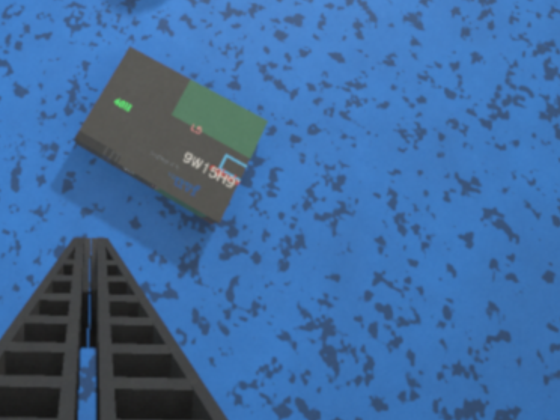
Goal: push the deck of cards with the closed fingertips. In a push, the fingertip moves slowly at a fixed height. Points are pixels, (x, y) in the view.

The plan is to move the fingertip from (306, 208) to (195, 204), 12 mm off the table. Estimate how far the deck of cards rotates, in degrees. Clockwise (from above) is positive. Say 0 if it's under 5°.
18
